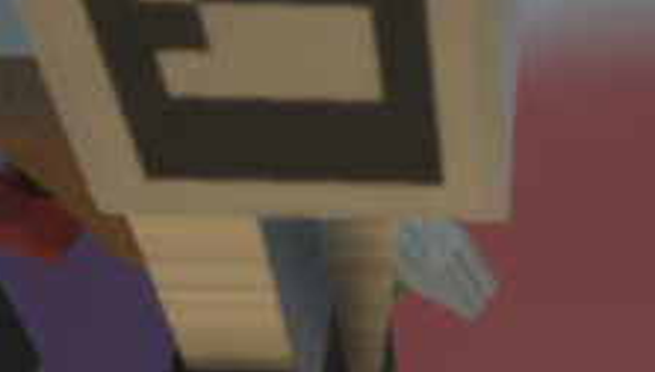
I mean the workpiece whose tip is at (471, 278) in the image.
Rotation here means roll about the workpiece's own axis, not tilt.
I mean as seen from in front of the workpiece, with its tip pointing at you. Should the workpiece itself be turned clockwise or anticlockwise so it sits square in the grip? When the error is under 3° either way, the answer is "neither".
anticlockwise
